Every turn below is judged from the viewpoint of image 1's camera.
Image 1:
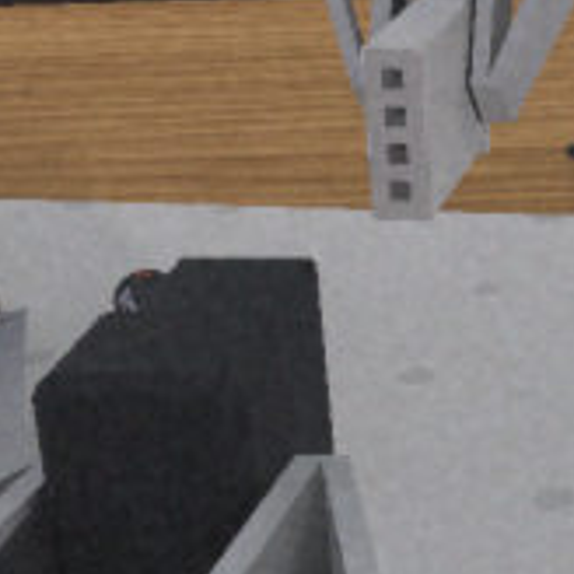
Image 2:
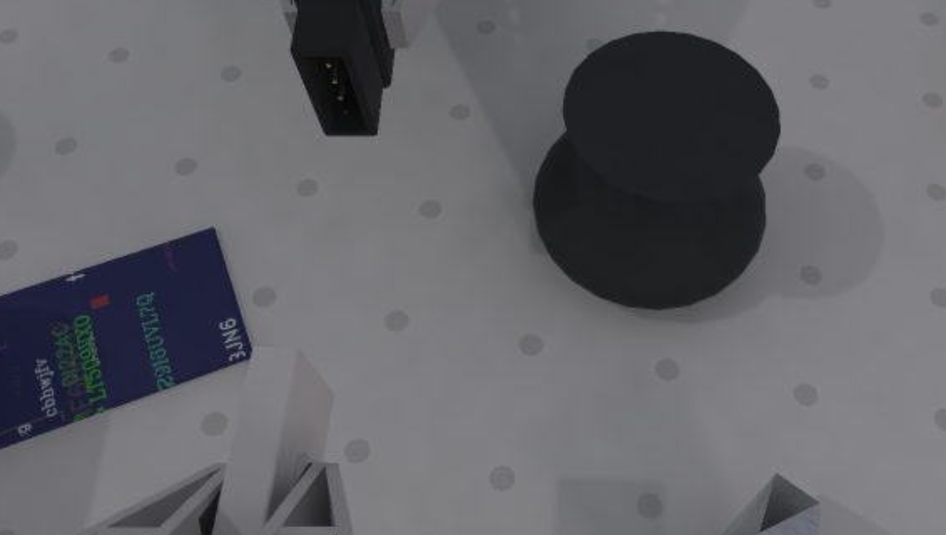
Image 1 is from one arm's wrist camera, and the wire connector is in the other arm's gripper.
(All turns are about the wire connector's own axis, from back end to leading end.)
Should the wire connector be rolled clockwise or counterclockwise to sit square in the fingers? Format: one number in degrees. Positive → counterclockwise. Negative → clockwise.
0
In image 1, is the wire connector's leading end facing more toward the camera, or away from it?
toward
